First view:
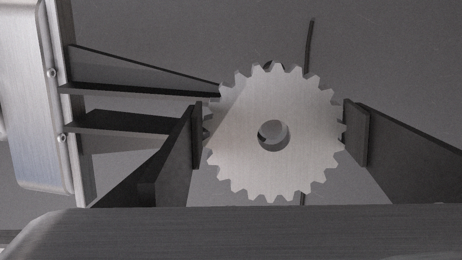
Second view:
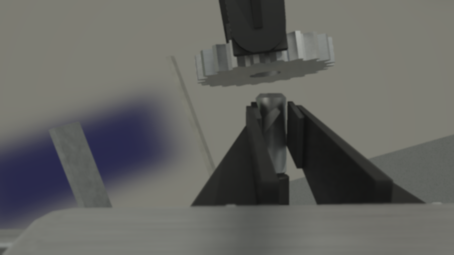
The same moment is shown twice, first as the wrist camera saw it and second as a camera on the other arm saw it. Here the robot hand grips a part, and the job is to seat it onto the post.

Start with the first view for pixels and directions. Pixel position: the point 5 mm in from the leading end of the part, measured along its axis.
[272, 132]

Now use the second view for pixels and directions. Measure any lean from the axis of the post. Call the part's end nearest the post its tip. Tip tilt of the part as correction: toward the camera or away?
As correction, the tip should be tilted 5° away from the camera.

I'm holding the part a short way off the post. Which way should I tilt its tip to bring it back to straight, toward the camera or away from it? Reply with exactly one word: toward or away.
away

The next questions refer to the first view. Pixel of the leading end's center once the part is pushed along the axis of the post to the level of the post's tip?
[271, 122]

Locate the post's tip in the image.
[271, 127]

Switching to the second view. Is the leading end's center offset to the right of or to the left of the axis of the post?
Left

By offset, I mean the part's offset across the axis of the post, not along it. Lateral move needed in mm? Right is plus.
2.2 mm

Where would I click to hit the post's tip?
[270, 93]

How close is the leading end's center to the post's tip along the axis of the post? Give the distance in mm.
7.8 mm

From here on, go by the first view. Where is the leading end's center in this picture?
[271, 129]

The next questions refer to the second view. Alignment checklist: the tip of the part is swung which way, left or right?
right

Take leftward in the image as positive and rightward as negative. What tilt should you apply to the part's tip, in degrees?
7°

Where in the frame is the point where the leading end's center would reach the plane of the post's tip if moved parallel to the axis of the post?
[265, 93]

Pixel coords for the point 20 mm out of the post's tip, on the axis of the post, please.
[270, 44]

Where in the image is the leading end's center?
[265, 74]

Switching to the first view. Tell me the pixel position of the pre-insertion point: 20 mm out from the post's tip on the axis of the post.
[271, 146]
